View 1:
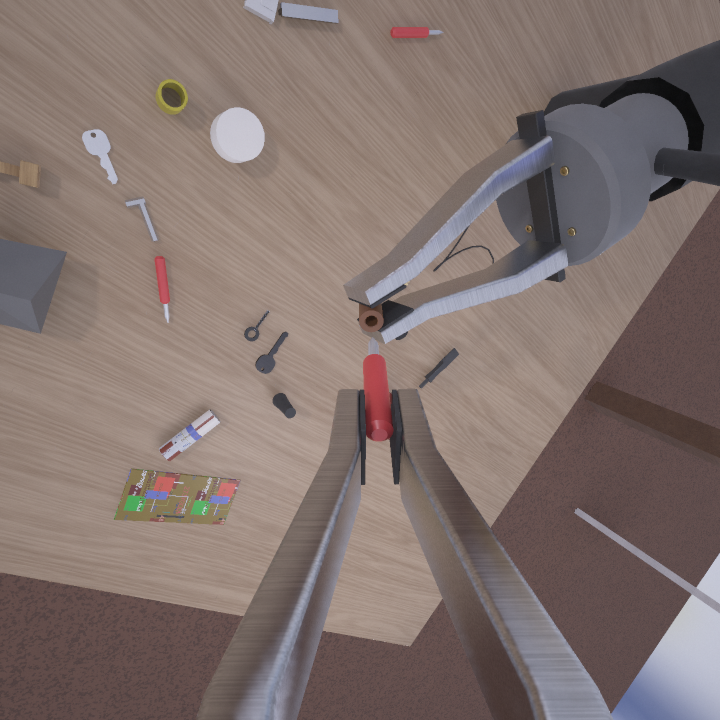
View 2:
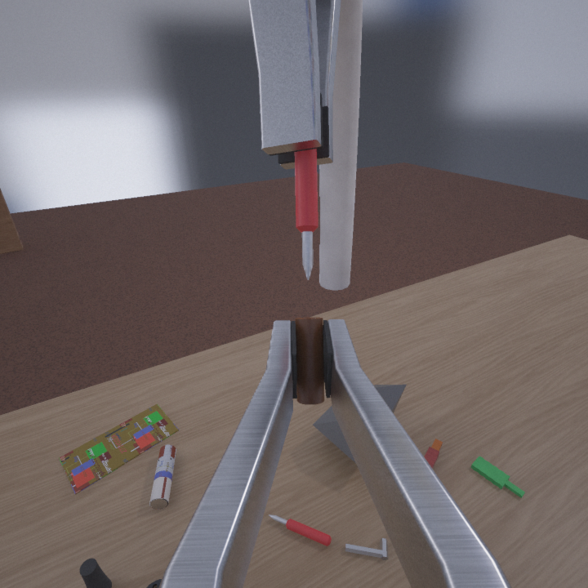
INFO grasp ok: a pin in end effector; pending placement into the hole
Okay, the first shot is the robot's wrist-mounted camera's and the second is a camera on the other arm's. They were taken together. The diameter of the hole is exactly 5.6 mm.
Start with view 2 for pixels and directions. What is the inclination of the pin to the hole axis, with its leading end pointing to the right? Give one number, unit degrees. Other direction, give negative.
0

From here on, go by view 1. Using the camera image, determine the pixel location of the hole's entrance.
(371, 321)

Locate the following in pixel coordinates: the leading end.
(372, 337)

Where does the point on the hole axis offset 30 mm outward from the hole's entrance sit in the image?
(373, 354)

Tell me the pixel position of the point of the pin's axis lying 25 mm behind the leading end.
(374, 368)

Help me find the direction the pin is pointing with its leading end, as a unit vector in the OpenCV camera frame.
[-0.01, -0.52, 0.85]

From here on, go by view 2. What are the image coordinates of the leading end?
(308, 280)

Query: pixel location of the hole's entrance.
(309, 318)

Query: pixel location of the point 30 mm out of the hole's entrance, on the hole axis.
(307, 245)

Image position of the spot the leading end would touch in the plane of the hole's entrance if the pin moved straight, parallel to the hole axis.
(309, 318)

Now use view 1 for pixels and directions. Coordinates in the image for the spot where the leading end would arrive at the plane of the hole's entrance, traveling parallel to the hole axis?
(371, 321)
